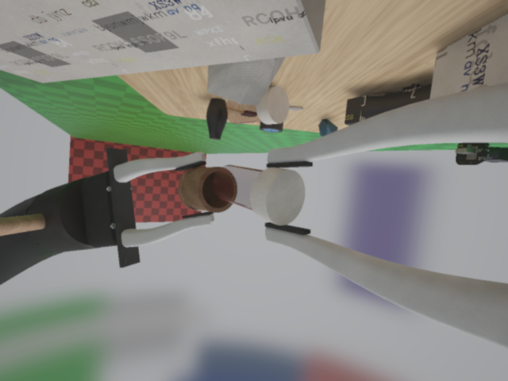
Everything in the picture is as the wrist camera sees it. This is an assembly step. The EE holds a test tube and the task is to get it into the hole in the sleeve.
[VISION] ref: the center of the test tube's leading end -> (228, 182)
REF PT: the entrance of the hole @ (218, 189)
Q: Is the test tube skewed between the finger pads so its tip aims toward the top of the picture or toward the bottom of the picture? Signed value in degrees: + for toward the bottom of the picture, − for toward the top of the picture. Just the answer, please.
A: -8
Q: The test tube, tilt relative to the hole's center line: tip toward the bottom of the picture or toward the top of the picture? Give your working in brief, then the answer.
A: Tip at (228, 182)
50 mm back along its center line: (280, 196)
If it were straight, that would be at (281, 183)
The difference has a component of 12.3 px toward the bottom of the picture
At about 1.86 px/mm, that's 12.3 / 1.86 = 6.6 mm
Its back end leans asin(6.6 / 50) = 8° that way, so its tip points toward the top of the picture
Final answer: Up
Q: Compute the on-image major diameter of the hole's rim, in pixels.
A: 37 px
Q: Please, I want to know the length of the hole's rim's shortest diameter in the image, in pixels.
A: 31 px
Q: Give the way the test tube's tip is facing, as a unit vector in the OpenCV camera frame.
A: [-0.64, -0.16, 0.75]
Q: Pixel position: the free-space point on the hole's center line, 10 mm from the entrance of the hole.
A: (226, 190)
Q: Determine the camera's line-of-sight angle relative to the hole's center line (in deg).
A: 33°
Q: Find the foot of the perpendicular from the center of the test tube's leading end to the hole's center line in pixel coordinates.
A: (228, 190)
